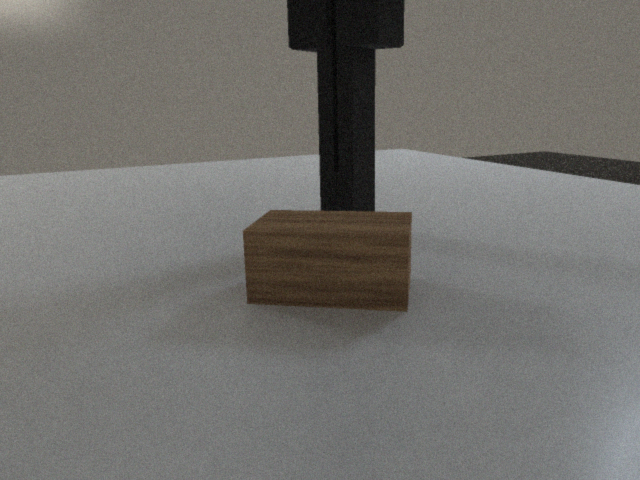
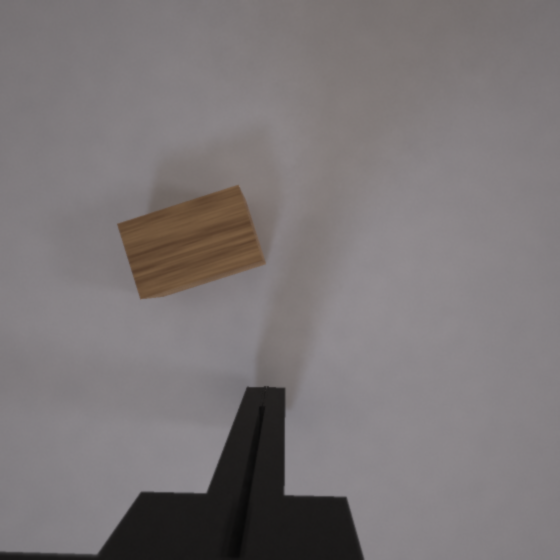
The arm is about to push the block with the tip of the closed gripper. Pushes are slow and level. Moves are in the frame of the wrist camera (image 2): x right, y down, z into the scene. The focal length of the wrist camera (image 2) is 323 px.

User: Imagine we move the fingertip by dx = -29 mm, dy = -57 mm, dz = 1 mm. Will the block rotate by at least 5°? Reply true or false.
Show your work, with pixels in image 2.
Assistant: The push goes from (266, 412) to (192, 266).
In image 2, it goes mostly up.
The center of mass is at (197, 245).
The push's line passes left of the center of mass.
Pushing up, left of the center of mass, turns it clockwise.
Answer: true

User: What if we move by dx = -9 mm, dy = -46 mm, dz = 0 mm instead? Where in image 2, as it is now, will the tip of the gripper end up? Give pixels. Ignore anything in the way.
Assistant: (243, 293)

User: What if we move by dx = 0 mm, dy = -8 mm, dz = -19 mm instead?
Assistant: (263, 412)
